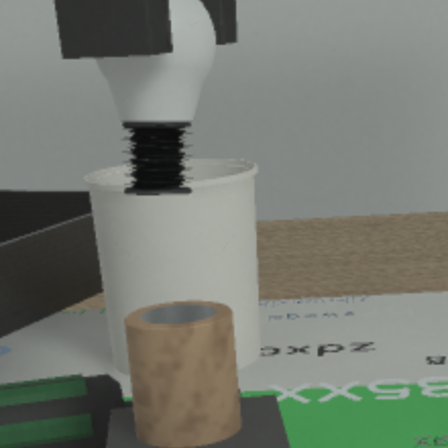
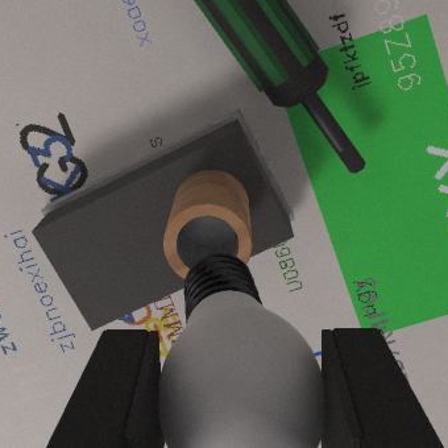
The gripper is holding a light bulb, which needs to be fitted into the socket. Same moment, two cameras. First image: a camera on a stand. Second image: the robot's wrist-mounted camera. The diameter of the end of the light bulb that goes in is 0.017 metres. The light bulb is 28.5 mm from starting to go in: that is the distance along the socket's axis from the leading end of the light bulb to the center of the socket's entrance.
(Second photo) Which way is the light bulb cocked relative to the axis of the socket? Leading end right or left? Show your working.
Leading end at (218, 284)
30 mm back along its center line: (236, 373)
If it were straight, that would be at (213, 373)
The difference has a component of 22.8 px right
At about 5.5 px/mm, that's 22.8 / 5.5 = 4.1 mm
Its back end leans asin(4.1 / 30) = 8° that way, so its leading end points left
Answer: Left

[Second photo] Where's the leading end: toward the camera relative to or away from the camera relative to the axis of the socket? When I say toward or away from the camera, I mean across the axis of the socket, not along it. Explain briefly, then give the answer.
The second photo: leading end at (218, 284), socket at (207, 245)
The first photo: leading end at (158, 194), socket at (178, 313)
Let g be the gap along the axis, d the offset away from the second photo's camera, and s the offset to the right in the second photo
s ≈ 3.5 mm
In the second photo it looks 8.6 mm out along the axis: 0.45 g + 0.89 d - 0.02 s = 8.6
In the first photo it looks 29.0 mm out along the axis: 0.97 g - 0.13 d + 0.21 s = 29.0
Solving: g = 28.5 mm, d = -4.7 mm
Answer: Toward

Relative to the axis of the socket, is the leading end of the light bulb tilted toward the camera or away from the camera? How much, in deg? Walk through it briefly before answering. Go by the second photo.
Leading end at (218, 284)
30 mm back along its center line: (236, 373)
If it were straight, that would be at (213, 373)
The difference has a component of 1.4 px toward the camera
At about 4.89 px/mm, that's 1.4 / 4.89 = 0.3 mm
Its back end leans asin(0.3 / 30) = 1° that way, so its leading end points away from the camera
Answer: 1 deg away
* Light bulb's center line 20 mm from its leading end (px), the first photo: (156, 108)
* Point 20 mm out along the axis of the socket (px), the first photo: (171, 232)
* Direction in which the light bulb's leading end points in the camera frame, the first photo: [0.01, 0.99, 0.16]
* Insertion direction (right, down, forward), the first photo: [0.06, 0.96, 0.29]
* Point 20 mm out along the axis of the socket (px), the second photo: (204, 281)
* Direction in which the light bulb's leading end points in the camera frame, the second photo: [-0.11, -0.17, 0.98]
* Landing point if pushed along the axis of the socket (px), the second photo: (220, 231)
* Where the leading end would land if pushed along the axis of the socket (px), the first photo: (169, 309)

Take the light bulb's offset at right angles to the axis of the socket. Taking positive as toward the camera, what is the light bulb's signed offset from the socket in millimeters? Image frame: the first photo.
-5.5 mm

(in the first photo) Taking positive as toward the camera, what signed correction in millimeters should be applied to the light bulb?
+5.5 mm
